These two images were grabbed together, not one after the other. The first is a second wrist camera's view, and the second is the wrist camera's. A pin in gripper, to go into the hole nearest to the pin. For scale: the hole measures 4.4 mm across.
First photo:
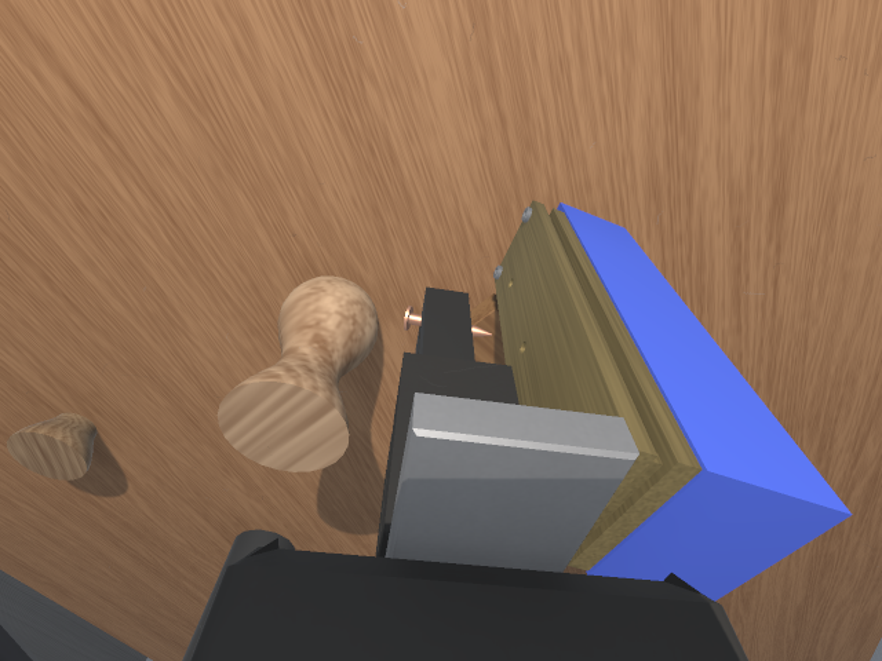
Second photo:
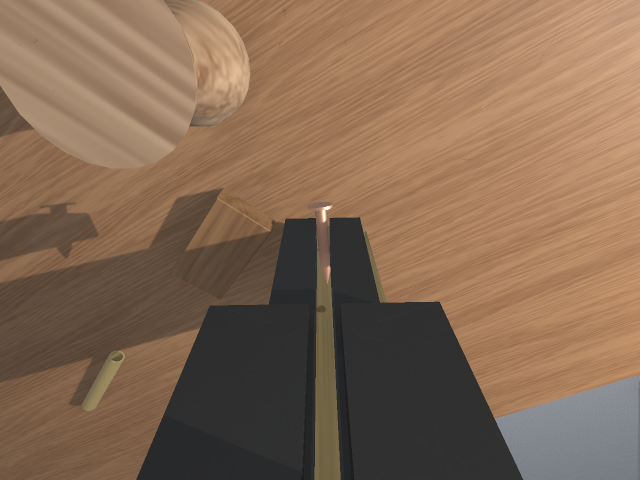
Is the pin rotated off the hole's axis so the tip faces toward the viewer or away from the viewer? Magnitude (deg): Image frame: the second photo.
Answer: toward, 8°
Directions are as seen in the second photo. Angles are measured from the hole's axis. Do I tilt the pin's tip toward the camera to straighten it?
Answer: No.
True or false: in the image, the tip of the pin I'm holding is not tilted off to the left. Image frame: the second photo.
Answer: True
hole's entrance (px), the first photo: (523, 347)
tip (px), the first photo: (491, 334)
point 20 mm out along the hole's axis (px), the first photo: (469, 329)
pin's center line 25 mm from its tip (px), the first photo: (420, 320)
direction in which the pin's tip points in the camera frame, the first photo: [0.97, 0.20, -0.12]
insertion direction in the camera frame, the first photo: [0.94, 0.31, 0.17]
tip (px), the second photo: (327, 283)
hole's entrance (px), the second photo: (320, 308)
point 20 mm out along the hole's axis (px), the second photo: (329, 266)
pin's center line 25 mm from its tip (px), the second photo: (321, 218)
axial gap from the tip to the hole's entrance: 11.9 mm
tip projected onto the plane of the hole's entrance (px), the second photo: (321, 307)
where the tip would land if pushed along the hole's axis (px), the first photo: (523, 345)
